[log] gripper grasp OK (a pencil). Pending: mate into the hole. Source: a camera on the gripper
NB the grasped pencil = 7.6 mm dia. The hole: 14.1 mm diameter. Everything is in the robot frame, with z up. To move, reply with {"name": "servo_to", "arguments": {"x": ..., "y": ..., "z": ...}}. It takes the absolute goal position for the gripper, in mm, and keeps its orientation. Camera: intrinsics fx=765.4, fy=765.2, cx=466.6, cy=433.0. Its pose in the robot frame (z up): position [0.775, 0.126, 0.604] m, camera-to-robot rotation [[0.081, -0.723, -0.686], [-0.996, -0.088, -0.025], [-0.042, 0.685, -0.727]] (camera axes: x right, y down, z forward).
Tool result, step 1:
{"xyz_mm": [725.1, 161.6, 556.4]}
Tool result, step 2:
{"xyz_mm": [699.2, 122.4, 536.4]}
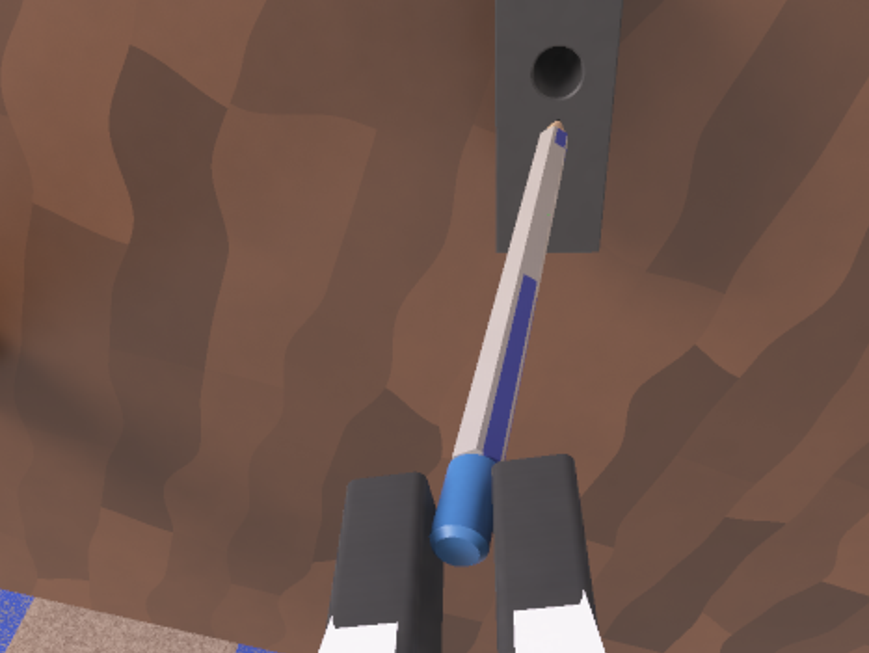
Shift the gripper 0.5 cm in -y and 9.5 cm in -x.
{"name": "servo_to", "arguments": {"x": 604.2, "y": 117.4, "z": 536.4}}
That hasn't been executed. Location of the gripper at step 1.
[725.1, 161.6, 556.4]
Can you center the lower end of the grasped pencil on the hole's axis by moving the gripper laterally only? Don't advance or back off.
{"name": "servo_to", "arguments": {"x": 702.5, "y": 122.0, "z": 536.4}}
